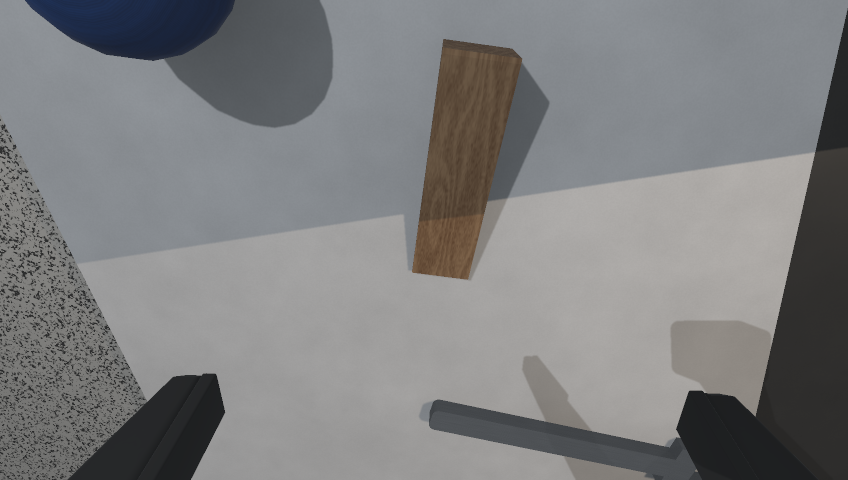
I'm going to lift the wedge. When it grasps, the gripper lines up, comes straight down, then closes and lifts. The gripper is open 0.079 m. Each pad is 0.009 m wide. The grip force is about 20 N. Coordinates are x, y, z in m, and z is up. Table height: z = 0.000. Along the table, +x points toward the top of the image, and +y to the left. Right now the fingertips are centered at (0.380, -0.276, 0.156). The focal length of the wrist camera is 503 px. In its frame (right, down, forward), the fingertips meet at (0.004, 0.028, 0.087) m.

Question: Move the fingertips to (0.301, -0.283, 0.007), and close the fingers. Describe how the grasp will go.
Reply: The fingers miss it, and close on air.
